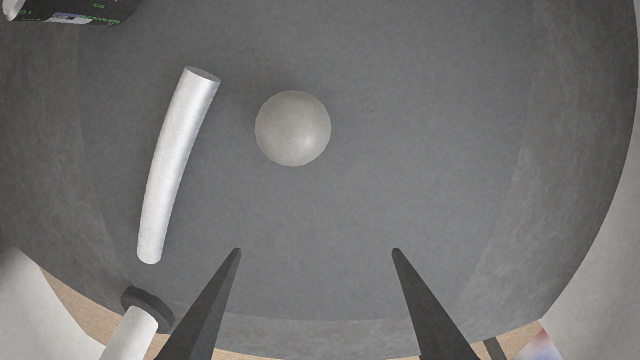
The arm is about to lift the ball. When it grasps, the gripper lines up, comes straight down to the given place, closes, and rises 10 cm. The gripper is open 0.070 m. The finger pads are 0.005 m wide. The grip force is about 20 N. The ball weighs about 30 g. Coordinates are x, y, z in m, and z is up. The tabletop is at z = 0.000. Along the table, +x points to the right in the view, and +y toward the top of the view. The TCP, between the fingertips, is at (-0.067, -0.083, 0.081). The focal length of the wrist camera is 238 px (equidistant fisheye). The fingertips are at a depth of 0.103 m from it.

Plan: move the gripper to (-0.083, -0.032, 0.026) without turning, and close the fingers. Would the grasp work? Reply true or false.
true

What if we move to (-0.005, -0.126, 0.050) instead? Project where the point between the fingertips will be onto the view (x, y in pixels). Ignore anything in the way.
(407, 266)

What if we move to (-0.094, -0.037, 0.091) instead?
(236, 161)

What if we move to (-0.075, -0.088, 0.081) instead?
(299, 260)

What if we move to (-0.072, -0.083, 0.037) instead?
(309, 205)

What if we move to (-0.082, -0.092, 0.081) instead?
(286, 267)

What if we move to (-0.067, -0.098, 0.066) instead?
(316, 254)

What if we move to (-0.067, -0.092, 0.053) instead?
(316, 233)
